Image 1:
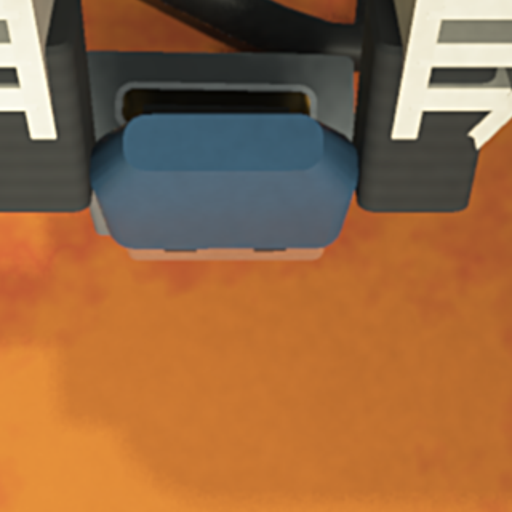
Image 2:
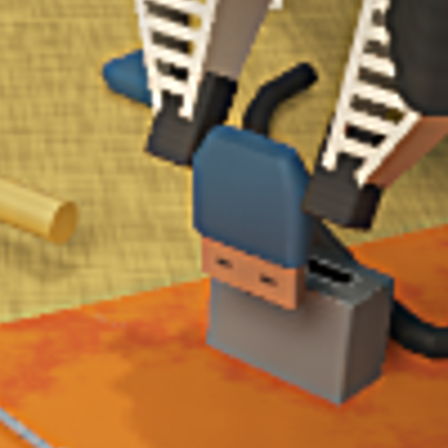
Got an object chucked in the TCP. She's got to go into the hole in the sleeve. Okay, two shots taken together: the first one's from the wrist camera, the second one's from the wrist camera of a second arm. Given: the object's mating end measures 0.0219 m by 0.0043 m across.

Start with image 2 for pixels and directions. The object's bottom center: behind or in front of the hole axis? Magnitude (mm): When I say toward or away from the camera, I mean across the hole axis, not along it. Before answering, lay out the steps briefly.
Image 2: bottom at (252, 286), hole at (302, 262)
Image 1: bottom at (225, 241), hole at (216, 107)
Let g be the gap along the axis, d the offset away from image 2's camera, and s the offset to the right in image 2
s ≈ -9.0 mm
In image 2 it looks -5.3 mm out along the axis: 0.88 g + 0.47 d + 0.01 s = -5.3
In image 1 it looks 0.9 mm across the axis (right is positive): -0.53 d + 0.85 s = 0.9
Solving: g = 2.7 mm, d = -16.1 mm
Answer: In front, 16.1 mm
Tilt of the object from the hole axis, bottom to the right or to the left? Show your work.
Bottom at (252, 286)
30 mm back along its center line: (253, 143)
If it were straight, that would be at (264, 137)
The difference has a component of 11.0 px to the left
At about 5.72 px/mm, that's 11.0 / 5.72 = 1.9 mm
Its top leans asin(1.9 / 30) = 4° that way, so its bottom points to the right
Answer: Right
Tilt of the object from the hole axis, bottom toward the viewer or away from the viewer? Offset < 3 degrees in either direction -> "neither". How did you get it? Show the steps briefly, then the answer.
If it were straight, the object would be seen about 61° from end-on
It's seen about 57° from end-on
Its top leans 61 - 57 = 4° toward the viewer, so its bottom points away from the viewer
Answer: Away
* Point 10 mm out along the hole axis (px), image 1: (215, 62)
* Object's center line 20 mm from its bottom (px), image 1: (224, 182)
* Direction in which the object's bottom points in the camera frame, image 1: [0.01, 0.20, 0.98]
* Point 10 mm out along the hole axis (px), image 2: (307, 215)
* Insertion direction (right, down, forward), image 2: [-0.02, 0.87, 0.50]
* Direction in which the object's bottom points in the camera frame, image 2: [0.06, 0.83, 0.56]
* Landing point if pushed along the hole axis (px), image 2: (251, 297)
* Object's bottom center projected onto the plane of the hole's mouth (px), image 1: (225, 249)
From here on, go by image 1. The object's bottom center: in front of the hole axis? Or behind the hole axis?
In front
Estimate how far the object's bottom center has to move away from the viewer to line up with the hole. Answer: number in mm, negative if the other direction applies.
18.2
